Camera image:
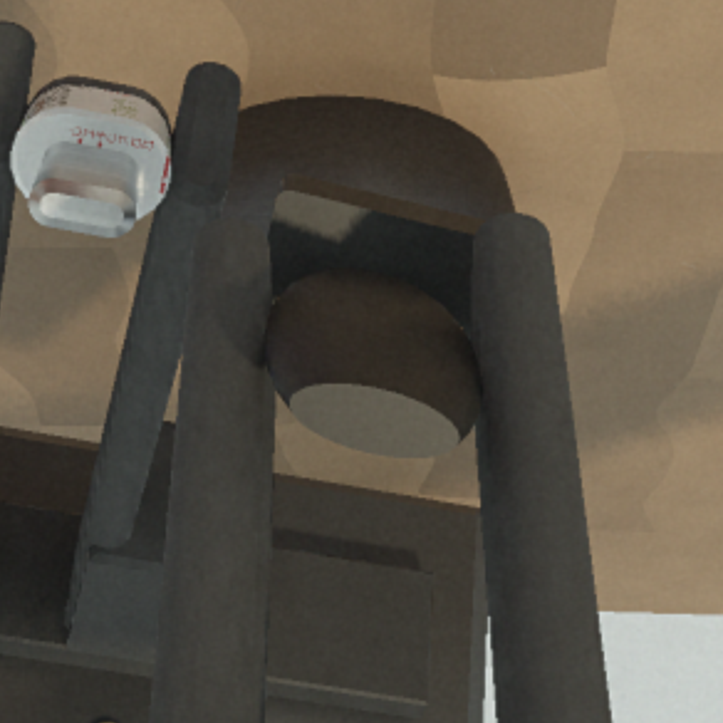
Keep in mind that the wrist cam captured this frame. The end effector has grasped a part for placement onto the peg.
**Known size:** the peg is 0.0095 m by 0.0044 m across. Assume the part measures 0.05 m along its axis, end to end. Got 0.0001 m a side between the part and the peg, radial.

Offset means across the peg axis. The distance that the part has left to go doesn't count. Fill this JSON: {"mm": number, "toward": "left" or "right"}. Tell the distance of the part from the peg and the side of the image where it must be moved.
{"mm": 25, "toward": "left"}
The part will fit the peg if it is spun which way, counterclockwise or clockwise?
counterclockwise
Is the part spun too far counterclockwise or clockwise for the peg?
Clockwise
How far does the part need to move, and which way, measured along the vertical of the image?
6 mm toward the top
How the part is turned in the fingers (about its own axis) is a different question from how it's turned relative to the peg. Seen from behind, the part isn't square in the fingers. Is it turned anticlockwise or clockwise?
clockwise
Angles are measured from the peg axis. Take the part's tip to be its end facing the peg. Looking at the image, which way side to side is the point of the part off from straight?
Right
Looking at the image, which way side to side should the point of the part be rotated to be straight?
Left
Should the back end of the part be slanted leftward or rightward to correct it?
It should be slanted rightward.
